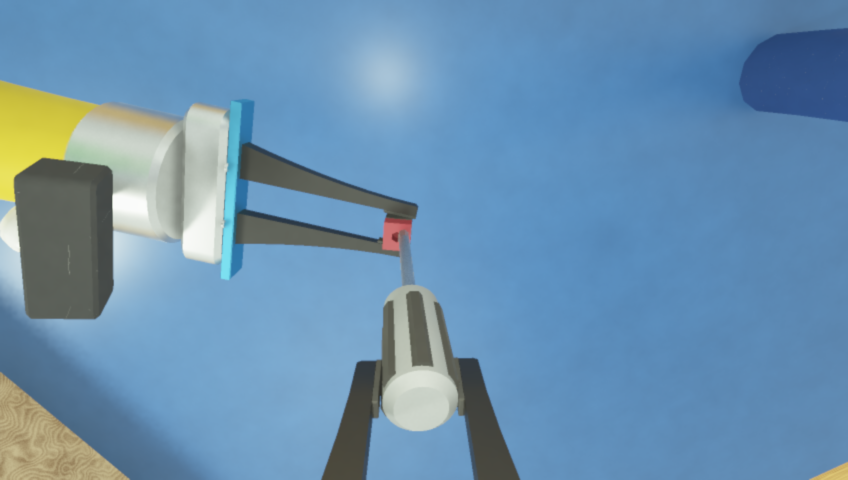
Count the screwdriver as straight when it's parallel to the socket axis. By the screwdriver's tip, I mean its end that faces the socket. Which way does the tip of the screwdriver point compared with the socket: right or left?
Left
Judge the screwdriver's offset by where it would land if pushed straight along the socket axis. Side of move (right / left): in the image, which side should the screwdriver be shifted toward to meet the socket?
Left
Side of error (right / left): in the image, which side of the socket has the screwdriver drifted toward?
Right
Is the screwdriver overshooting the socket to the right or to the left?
right
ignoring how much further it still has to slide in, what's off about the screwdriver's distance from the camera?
it's too close
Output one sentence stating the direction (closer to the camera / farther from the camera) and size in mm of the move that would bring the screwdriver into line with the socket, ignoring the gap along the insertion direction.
Move it 3 mm farther from the camera.
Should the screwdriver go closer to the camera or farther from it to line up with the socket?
Farther
